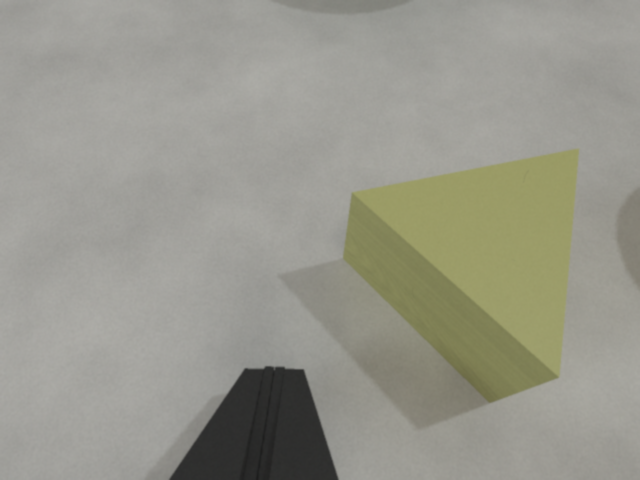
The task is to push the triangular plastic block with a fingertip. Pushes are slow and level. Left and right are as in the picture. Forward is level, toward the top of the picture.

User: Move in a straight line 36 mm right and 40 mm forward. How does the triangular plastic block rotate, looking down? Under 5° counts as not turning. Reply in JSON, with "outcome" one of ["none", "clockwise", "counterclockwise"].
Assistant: {"outcome": "clockwise"}
